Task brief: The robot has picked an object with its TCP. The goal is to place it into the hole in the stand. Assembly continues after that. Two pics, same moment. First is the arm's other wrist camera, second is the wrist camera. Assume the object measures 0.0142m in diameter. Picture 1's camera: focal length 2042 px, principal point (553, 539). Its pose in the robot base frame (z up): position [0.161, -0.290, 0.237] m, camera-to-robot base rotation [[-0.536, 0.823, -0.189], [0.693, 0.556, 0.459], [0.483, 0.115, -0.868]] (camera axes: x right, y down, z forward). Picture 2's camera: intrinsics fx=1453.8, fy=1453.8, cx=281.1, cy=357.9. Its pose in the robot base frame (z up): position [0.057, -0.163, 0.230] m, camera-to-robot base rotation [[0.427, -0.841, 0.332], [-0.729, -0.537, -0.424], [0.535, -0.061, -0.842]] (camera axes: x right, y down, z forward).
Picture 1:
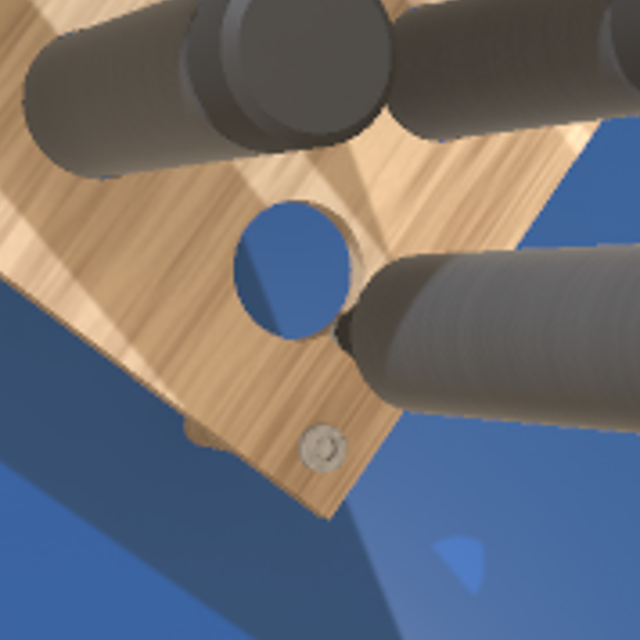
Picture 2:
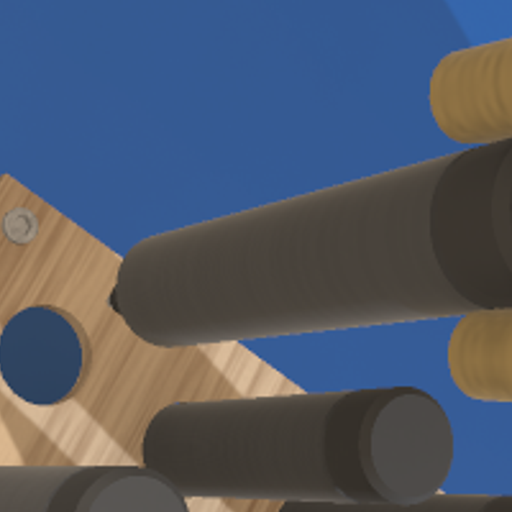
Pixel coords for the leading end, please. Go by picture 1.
(334, 332)
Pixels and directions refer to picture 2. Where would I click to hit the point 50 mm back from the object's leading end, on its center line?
(298, 265)
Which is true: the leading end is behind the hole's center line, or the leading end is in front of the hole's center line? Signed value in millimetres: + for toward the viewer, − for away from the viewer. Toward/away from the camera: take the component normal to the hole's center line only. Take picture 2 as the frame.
-3.7
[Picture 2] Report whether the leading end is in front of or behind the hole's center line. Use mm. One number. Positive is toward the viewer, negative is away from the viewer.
-3.7
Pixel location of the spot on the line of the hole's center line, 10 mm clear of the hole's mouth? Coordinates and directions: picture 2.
(74, 350)
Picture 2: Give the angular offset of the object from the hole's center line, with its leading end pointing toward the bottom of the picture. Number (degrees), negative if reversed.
-1
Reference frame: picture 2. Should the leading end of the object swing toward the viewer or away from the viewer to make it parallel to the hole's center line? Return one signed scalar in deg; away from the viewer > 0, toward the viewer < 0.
-3
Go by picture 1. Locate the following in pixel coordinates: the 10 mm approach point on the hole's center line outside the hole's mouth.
(337, 270)
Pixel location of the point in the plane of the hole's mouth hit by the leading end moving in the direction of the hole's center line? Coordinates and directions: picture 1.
(272, 327)
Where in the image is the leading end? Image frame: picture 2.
(111, 301)
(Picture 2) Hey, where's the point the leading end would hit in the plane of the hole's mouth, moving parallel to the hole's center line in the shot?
(61, 312)
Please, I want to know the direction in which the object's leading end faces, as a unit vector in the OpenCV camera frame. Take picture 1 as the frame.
[-0.52, -0.10, 0.85]
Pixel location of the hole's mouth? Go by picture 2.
(45, 355)
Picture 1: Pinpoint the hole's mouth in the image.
(299, 270)
